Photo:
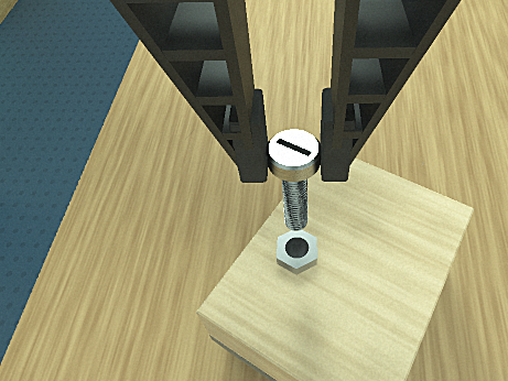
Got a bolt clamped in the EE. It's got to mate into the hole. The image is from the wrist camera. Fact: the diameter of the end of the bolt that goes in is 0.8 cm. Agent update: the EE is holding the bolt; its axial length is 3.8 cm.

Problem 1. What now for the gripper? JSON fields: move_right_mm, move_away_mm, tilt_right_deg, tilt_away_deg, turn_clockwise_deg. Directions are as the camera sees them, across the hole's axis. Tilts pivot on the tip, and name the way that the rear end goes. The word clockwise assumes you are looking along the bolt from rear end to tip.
{"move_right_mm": 0.0, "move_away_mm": -0.3, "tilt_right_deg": 0, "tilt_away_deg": 0, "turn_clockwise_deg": 0}
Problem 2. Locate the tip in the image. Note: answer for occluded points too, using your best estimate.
(296, 221)
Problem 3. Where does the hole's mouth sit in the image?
(297, 247)
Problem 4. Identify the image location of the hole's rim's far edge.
(296, 237)
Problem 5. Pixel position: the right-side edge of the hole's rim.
(308, 247)
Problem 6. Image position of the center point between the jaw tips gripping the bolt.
(294, 165)
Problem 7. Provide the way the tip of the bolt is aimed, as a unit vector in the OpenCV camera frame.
[0.01, 0.63, 0.78]
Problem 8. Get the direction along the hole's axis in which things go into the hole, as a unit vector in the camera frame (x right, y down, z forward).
[0.01, 0.63, 0.78]
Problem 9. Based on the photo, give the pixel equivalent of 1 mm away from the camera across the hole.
2.4
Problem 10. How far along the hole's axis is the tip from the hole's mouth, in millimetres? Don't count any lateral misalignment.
17.9 mm
